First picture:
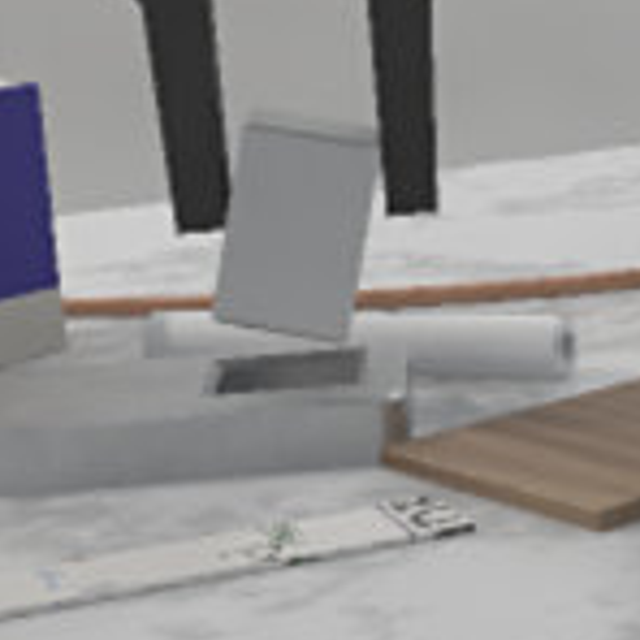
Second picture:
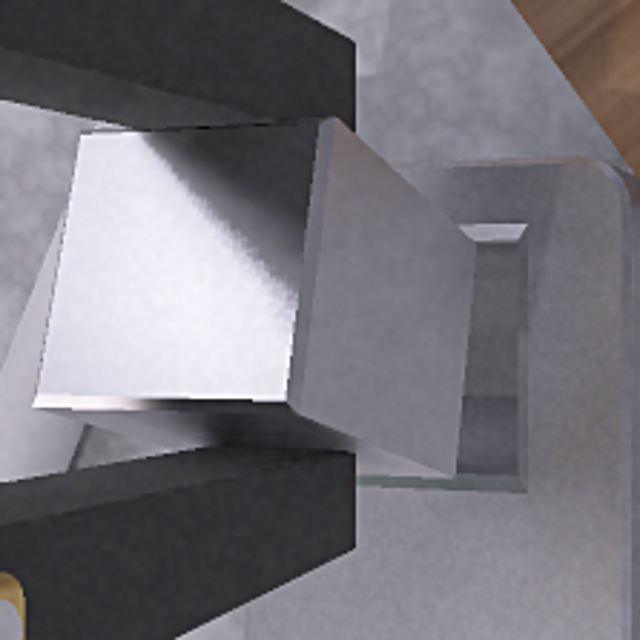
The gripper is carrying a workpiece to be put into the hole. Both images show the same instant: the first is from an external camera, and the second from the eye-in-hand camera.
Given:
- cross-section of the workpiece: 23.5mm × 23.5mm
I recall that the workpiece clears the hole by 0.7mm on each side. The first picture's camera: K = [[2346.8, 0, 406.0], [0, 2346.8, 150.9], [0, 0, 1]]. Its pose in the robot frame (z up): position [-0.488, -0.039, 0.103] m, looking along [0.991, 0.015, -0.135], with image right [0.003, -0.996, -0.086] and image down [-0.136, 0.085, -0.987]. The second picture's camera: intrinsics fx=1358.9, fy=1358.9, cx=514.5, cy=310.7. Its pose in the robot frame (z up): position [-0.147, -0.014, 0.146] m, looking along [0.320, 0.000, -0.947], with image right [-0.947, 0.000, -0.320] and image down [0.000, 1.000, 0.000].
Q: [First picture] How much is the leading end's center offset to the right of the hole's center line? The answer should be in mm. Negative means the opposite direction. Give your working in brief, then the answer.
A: Leading end at [282, 319], hole at [286, 370]
Gap along the axis ≈ 8.8 mm
Pushed straight in, it lands at [287, 369]
Its miss has a component of 0.7 px to the right
Scale that way ≈ 5.76 px/mm
Offset = 0.7 / 5.76 = 0.1 mm
Answer: +0.1

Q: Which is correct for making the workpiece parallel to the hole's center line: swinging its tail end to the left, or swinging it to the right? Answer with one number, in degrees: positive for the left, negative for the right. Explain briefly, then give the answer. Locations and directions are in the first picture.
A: Leading end at [282, 319]
30 mm back along its center line: [311, 151]
If it were straight, that would be at [266, 149]
The difference has a component of 44.7 px to the right
At about 5.83 px/mm, that's 44.7 / 5.83 = 7.7 mm
Its tail end leans asin(7.7 / 30) = 15° that way, so its leading end points to the left
Answer: +15

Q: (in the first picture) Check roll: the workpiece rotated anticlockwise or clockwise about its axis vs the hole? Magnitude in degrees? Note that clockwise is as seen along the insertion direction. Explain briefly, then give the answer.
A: Across its leading end, its midline runs from [220, 309] to [344, 330]
Matched to the hole, that would run from [220, 309] to [344, 330]
So it's rolled about 0°
Answer: 0°

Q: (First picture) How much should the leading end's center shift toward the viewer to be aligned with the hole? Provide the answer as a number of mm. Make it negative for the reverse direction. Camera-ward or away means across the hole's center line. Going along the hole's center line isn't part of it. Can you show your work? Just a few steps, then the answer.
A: The first picture: leading end at [282, 319], hole at [286, 370]
The second picture: leading end at [360, 359], hole at [403, 357]
Let g be the gap along the axis, d the offset away from the first picture's camera, and s the offset to the right in the first picture
s ≈ 0.1 mm
In the first picture it looks 8.8 mm out along the axis: 0.98 g + 0.22 d = 8.8
In the second picture it looks 4.3 mm out along the axis: 0.4 g + 0.92 d - 0.01 s = 4.3
Solving: g = 8.8 mm, d = 0.9 mm
Answer: +0.9
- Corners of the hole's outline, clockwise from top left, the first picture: [221, 360], [359, 349], [356, 381], [209, 393]
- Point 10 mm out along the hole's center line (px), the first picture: [281, 314]
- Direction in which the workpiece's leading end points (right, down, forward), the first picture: [-0.17, 0.98, 0.14]
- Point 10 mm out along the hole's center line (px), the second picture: [363, 360]
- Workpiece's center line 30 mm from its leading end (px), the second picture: [207, 276]
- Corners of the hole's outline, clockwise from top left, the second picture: [299, 242], [513, 239], [513, 477], [299, 468]
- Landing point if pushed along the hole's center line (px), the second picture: [395, 356]
